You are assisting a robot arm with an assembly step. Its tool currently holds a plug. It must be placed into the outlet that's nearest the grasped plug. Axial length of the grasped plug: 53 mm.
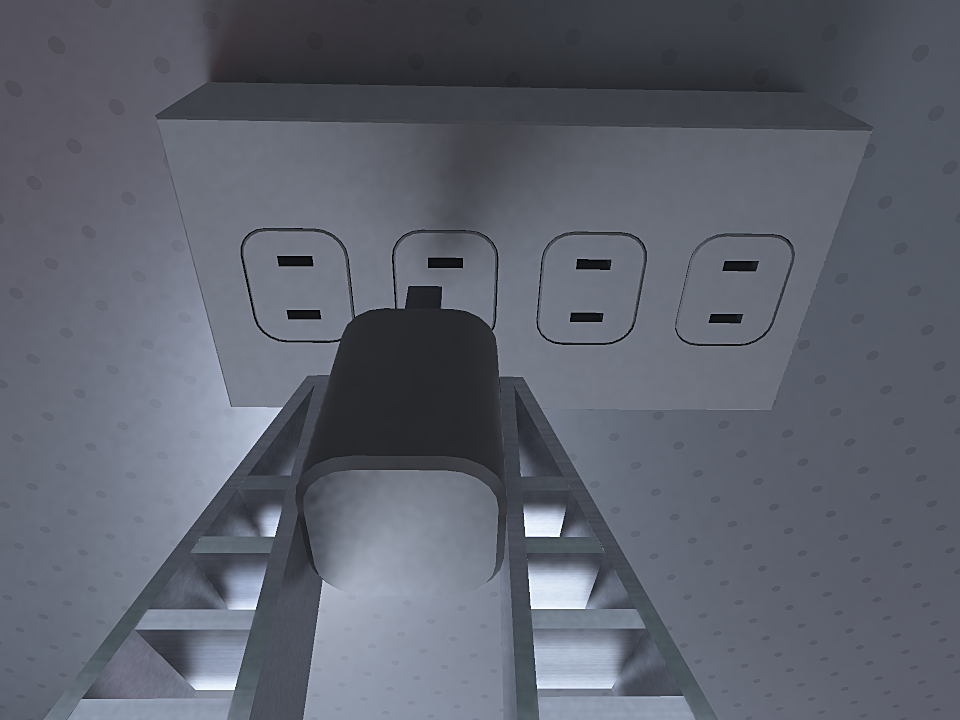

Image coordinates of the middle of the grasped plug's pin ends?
(426, 317)

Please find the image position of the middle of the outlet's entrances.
(445, 290)

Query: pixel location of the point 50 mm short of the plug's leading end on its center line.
(405, 516)

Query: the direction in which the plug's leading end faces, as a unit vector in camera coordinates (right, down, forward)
[-0.01, -0.57, 0.82]

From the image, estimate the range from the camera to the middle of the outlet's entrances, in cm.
13.5 cm

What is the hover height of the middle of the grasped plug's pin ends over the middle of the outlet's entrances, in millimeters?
12.6 mm

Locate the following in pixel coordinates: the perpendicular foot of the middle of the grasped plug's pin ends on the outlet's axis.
(443, 321)

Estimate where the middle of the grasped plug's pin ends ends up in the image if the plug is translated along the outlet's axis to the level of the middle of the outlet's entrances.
(429, 286)

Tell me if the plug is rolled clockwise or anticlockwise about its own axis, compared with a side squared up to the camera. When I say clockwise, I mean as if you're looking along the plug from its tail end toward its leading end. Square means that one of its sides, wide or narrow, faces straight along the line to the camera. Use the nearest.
Anticlockwise

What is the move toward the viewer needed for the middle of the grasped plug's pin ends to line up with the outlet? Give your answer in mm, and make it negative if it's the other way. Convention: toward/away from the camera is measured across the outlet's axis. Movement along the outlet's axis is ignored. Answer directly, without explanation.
-0.5

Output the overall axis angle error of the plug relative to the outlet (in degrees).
0°
